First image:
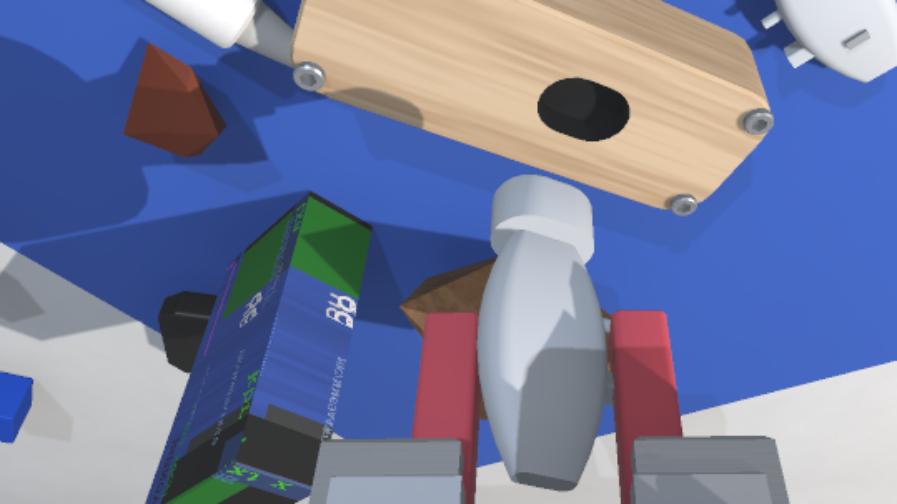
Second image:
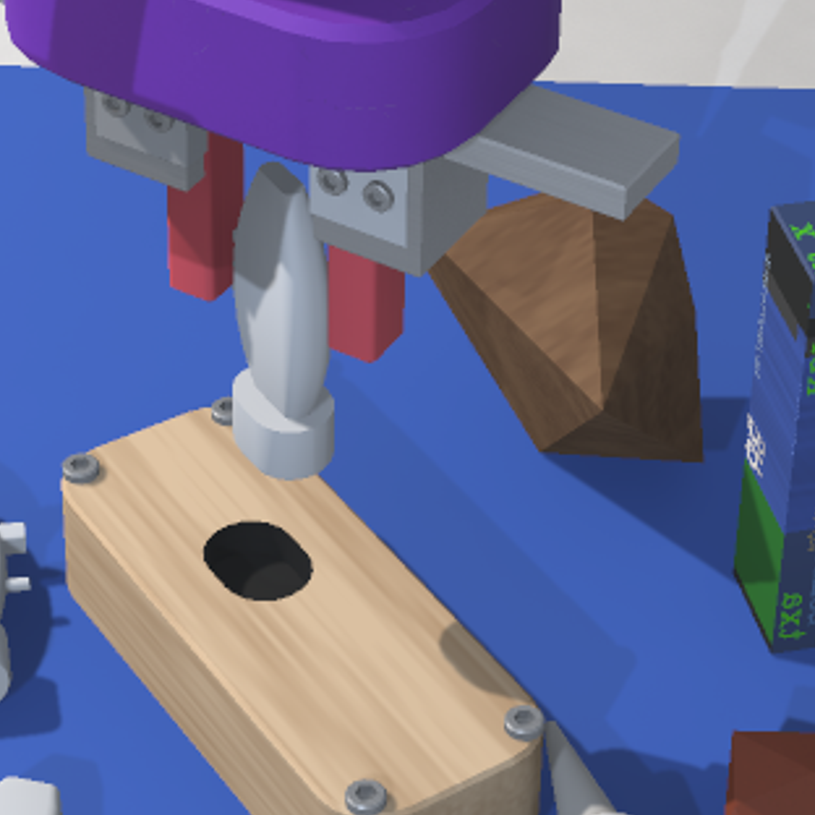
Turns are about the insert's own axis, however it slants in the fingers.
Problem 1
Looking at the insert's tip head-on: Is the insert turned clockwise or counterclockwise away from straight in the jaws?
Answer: Counterclockwise
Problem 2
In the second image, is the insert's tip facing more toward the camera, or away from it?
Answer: Away
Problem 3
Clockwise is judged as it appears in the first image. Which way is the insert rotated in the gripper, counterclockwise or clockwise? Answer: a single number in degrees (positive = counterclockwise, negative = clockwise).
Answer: -26.4
